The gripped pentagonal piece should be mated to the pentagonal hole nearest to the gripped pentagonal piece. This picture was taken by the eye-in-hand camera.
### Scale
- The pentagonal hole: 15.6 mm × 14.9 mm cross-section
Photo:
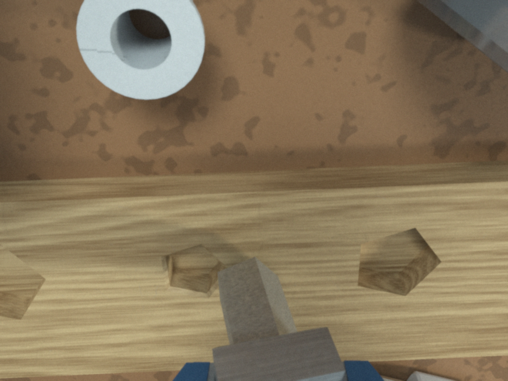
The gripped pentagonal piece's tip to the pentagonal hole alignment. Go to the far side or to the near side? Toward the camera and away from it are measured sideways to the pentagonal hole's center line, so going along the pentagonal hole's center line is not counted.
far side

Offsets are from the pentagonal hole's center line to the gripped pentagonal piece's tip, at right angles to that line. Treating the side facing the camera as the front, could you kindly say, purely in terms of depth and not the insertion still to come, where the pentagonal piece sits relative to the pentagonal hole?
In front of it

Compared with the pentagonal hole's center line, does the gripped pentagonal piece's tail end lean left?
no

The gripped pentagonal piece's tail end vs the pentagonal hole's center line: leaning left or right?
right

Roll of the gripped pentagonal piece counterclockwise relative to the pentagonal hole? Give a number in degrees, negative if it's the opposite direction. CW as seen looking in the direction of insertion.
0

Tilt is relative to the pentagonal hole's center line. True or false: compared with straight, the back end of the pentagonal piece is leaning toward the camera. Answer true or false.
false

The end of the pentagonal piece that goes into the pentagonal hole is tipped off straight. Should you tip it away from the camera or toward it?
away

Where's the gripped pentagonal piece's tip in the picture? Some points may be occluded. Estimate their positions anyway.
(245, 280)

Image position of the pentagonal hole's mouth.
(193, 272)

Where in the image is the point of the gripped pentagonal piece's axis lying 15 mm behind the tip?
(258, 328)

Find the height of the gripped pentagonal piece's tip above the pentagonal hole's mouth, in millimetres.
5

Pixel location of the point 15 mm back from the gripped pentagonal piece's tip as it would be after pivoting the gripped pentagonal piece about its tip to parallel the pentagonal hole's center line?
(245, 325)

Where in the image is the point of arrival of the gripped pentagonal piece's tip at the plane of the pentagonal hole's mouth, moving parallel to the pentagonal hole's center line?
(244, 266)

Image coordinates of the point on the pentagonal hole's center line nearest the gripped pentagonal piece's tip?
(192, 286)

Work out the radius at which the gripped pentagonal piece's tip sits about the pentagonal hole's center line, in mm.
13
